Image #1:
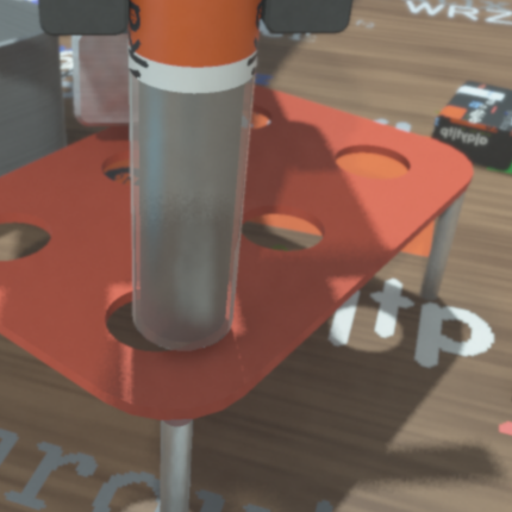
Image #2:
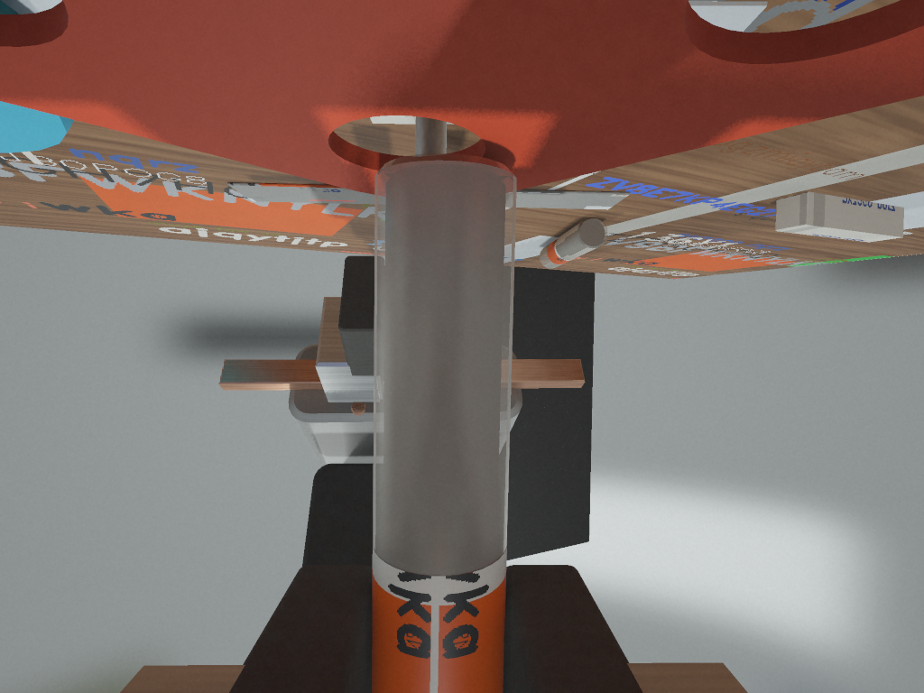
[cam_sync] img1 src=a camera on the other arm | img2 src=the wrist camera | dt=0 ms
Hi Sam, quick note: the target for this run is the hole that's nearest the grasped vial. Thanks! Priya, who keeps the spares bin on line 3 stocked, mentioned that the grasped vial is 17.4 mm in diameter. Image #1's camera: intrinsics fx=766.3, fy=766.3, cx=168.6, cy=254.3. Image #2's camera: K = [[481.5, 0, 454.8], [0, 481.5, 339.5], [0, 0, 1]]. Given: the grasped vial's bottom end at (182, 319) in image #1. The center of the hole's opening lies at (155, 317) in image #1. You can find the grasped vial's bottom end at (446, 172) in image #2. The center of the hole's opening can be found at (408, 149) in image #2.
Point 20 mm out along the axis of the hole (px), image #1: (156, 222)
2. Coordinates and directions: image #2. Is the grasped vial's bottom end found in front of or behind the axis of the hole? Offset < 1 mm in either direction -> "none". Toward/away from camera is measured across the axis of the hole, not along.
Behind
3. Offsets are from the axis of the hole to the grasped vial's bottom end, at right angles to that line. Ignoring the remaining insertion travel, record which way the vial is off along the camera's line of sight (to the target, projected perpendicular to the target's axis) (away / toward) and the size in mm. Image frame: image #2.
Away, 2.6 mm
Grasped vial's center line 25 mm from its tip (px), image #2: (442, 373)
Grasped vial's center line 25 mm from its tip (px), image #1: (187, 198)
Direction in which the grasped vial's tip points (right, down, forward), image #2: [0.02, -1.00, -0.08]
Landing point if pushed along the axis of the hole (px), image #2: (446, 158)
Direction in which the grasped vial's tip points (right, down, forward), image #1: [-0.02, 0.80, 0.61]
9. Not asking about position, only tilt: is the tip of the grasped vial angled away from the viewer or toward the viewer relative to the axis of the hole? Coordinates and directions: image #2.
Toward
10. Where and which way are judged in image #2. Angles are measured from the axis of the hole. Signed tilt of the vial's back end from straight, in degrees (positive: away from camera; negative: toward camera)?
+2.9°
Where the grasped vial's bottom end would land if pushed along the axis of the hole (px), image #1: (182, 326)
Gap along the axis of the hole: 1.7 mm
